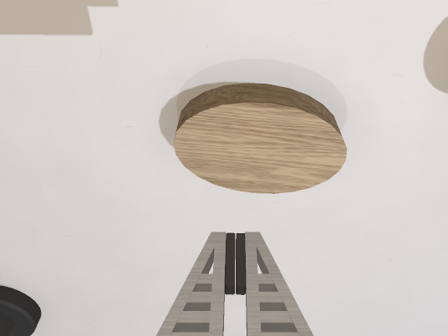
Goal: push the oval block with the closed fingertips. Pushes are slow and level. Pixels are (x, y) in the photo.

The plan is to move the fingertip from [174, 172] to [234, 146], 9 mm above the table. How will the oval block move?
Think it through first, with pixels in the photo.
In the photo, it goes mostly right.
The center of mass is at [260, 140]. Projected to the push's height, it's at [259, 136].
The push's line passes through the center of mass.
Pushing right, through the center of mass, slides it with almost no turn.
Answer: It slides along with almost no turn.
